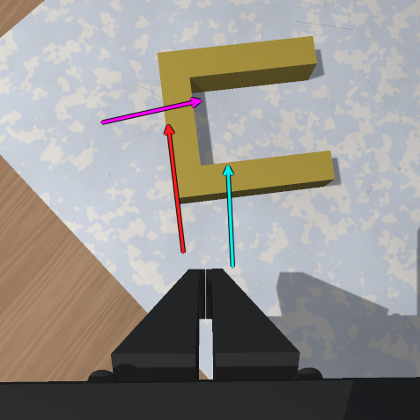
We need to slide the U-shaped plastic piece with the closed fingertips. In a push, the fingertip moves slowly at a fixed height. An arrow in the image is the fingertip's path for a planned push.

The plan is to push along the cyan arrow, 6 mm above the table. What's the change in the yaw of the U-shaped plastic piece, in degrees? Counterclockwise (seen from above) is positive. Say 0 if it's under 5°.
0
